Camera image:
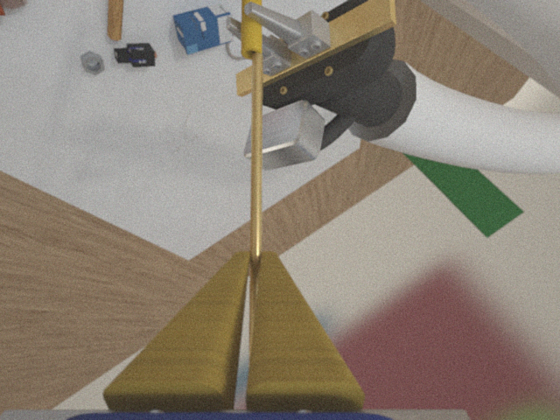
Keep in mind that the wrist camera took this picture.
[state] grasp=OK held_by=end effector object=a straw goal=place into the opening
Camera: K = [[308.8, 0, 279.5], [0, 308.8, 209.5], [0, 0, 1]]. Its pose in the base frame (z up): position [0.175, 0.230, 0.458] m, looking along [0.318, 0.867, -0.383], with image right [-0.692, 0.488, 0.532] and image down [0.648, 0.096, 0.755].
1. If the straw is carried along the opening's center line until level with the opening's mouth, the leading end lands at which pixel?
(257, 56)

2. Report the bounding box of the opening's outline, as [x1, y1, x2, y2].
[245, 50, 257, 57]

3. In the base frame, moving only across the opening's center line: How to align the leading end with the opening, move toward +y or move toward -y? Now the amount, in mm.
2.8 mm -y

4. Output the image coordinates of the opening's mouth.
(251, 54)

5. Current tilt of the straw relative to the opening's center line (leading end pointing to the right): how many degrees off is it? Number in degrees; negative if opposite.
0

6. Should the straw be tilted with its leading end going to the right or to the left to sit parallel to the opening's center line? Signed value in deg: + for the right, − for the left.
0

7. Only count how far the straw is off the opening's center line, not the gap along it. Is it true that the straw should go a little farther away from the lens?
No

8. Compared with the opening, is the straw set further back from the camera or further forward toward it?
Further back

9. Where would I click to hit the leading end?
(257, 56)

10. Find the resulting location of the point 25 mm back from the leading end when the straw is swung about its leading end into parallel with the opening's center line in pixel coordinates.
(257, 103)

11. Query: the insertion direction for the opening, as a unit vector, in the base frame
[-0.61, 0.00, -0.79]

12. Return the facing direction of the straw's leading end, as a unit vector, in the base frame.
[-0.61, 0.00, -0.79]

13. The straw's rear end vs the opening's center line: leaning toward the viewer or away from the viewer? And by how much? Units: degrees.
0°

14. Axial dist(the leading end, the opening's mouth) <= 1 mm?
yes

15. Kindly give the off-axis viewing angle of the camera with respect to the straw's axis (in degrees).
57

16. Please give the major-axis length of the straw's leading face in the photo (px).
11

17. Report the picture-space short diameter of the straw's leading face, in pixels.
7

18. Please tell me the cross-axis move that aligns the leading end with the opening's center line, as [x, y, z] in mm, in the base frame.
[1.4, -2.8, -1.1]
